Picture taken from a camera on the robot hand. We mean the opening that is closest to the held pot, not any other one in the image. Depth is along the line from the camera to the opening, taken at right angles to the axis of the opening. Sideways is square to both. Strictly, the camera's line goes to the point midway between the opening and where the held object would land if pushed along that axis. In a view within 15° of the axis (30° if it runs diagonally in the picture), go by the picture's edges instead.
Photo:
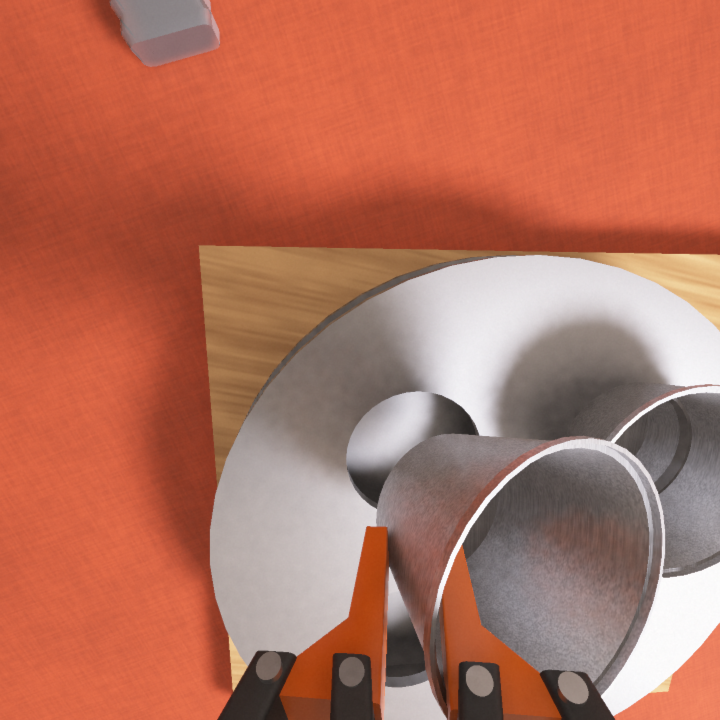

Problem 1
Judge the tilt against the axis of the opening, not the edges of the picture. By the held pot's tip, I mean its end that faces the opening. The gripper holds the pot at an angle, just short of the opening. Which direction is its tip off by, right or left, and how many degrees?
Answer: Left, 19.7 degrees
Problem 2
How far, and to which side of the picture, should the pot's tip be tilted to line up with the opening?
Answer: 19.7° to the right
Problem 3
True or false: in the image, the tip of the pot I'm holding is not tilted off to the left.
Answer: False
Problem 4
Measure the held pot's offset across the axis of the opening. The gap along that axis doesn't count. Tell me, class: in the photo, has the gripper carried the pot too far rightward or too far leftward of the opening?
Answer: It has carried it too far rightward.
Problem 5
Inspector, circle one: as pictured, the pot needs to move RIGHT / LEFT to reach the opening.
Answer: Left
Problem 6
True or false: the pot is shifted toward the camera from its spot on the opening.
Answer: False
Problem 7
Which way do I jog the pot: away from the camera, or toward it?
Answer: toward
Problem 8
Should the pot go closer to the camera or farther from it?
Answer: Closer
